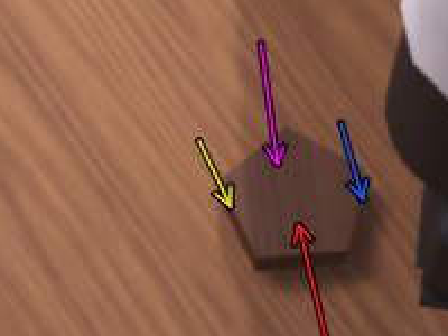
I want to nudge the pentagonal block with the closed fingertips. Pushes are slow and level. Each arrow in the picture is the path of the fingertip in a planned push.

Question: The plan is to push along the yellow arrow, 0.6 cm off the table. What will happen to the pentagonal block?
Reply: It slides, and turns counterclockwise by about 25° (seen from above).

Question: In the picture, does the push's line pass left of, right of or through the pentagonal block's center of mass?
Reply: Left of it

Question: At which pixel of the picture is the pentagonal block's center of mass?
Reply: [293, 203]

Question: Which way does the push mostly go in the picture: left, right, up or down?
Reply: down

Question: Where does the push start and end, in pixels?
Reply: From [198, 140] to [230, 205]
